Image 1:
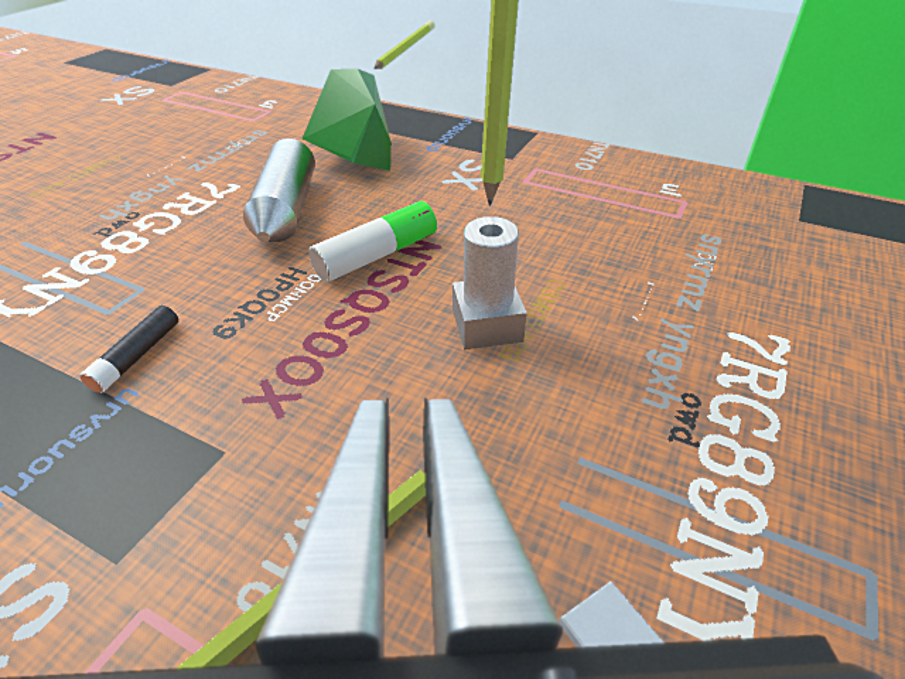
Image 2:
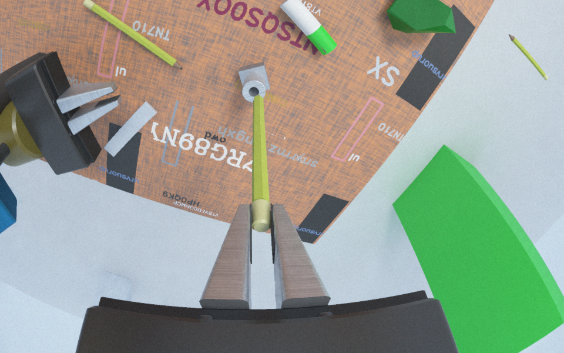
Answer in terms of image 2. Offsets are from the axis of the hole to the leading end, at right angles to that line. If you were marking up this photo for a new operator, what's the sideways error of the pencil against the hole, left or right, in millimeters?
Right, 4 mm
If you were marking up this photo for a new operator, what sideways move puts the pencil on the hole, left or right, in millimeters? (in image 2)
Left, 4 mm
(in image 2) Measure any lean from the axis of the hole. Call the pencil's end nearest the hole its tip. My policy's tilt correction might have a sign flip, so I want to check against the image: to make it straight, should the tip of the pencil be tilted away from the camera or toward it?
The tip should be tilted away from the camera.
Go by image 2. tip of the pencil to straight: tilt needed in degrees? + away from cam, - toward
+2°
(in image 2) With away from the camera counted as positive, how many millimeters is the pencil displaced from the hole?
-1 mm
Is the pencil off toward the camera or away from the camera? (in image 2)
toward the camera
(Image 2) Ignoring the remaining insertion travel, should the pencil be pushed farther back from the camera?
Yes.
